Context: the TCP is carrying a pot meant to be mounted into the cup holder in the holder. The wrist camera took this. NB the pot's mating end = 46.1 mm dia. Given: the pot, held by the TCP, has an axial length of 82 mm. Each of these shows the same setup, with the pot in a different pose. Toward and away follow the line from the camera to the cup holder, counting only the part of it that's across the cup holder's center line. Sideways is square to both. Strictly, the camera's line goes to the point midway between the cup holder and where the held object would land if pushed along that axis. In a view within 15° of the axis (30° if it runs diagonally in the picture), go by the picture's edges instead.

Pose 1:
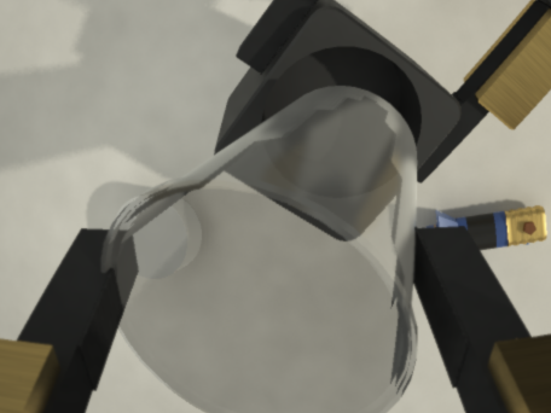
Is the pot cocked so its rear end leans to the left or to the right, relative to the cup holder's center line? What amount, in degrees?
Left, 18°
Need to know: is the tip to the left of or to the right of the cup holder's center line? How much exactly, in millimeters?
Left, 3 mm
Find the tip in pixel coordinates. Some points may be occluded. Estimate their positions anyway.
[343, 156]
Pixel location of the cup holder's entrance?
[343, 126]
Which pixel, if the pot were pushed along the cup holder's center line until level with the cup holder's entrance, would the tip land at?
[334, 128]
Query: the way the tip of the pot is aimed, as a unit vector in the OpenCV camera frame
[0.32, -0.35, 0.88]

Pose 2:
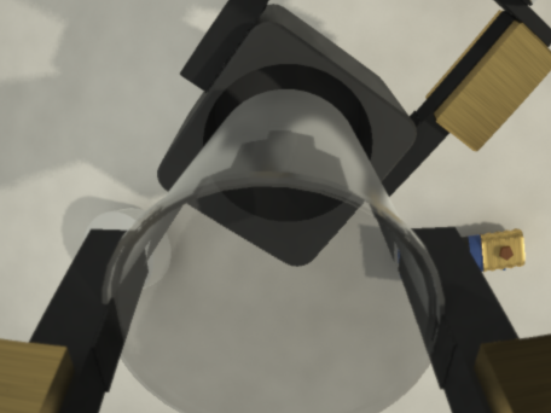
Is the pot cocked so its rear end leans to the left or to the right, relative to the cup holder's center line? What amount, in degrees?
Left, 2°
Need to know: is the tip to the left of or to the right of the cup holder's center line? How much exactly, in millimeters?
Left, 1 mm
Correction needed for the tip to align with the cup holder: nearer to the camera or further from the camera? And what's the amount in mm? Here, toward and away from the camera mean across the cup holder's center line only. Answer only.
Further, 1 mm
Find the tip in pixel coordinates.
[286, 159]
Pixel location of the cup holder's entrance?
[287, 147]
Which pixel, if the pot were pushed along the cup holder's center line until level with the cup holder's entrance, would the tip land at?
[286, 145]
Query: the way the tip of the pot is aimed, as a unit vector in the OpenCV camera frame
[0.04, -0.33, 0.94]

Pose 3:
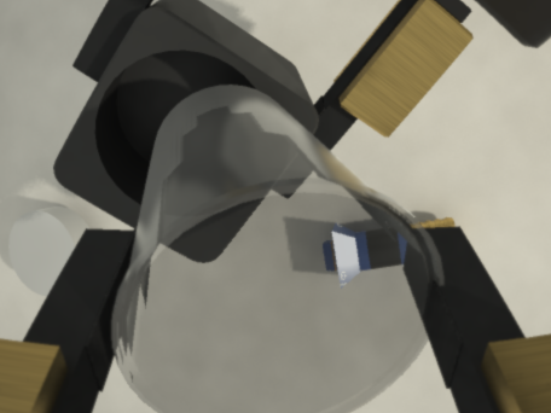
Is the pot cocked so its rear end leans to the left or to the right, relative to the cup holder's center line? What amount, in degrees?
Right, 8°
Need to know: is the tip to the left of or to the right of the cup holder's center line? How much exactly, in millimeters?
Right, 15 mm
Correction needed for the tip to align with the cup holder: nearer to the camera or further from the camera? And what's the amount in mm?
Nearer, 1 mm
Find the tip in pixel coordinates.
[226, 155]
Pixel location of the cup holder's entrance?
[181, 138]
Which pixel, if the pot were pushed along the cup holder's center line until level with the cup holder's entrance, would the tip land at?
[227, 147]
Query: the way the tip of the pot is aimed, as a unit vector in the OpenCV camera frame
[-0.22, -0.35, 0.91]

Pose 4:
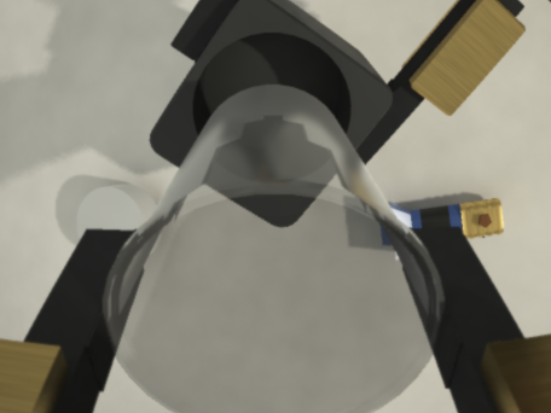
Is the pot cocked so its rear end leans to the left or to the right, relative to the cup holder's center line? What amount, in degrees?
0°
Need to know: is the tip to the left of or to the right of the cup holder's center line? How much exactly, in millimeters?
0 mm
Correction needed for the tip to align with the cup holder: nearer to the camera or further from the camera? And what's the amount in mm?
Nearer, 5 mm
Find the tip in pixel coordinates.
[272, 154]
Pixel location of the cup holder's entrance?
[271, 111]
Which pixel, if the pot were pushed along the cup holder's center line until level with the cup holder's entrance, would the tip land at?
[272, 124]
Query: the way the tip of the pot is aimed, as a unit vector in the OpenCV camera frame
[-0.02, -0.36, 0.93]
